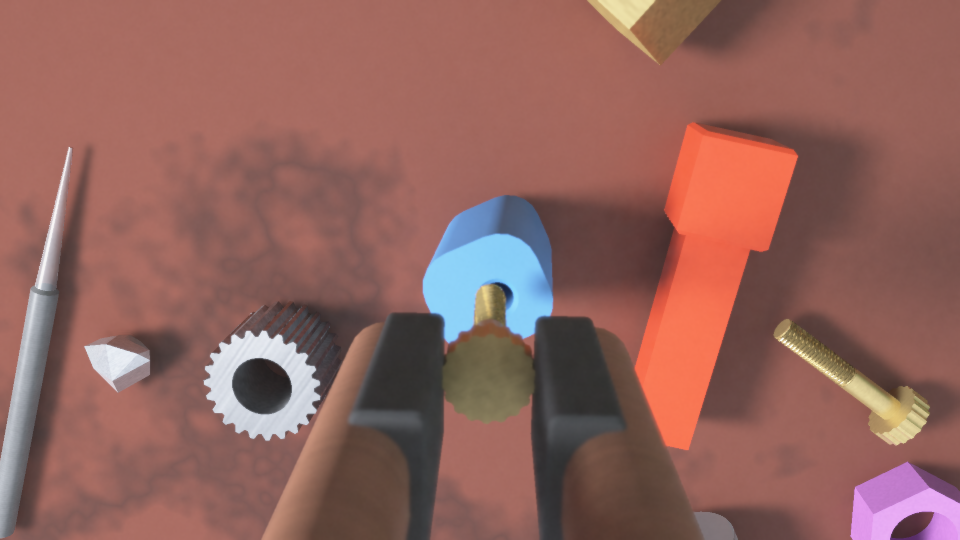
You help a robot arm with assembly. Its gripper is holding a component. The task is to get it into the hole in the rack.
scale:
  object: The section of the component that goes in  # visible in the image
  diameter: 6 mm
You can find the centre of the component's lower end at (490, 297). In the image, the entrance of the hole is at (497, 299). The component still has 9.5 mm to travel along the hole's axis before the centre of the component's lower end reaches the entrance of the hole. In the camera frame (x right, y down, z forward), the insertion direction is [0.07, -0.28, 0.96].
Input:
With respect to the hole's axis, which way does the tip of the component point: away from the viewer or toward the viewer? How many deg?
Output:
0.5° away

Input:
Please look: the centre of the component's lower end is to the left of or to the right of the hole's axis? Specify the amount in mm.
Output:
1.4 mm left

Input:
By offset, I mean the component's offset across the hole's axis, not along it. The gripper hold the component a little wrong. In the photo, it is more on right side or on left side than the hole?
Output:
Left side

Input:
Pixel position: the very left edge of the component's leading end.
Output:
(475, 295)

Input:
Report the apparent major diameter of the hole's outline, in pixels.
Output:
32

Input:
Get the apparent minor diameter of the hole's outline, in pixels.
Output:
31

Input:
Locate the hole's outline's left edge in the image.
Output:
(481, 296)

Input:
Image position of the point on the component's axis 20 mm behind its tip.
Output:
(489, 333)

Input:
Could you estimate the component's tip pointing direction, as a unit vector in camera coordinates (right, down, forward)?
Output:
[0.02, -0.28, 0.96]

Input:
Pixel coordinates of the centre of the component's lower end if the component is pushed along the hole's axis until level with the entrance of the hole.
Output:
(493, 284)
